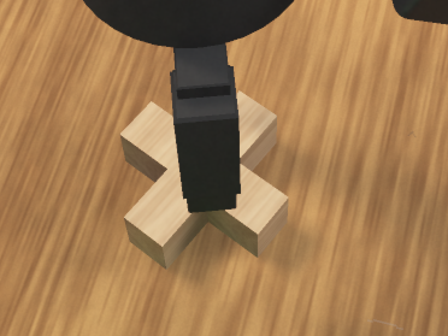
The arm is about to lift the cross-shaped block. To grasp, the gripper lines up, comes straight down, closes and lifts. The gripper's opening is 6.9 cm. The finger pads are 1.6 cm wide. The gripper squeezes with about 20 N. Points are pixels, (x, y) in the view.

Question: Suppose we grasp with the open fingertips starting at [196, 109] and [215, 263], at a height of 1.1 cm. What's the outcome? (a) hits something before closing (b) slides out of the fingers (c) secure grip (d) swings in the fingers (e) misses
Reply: c
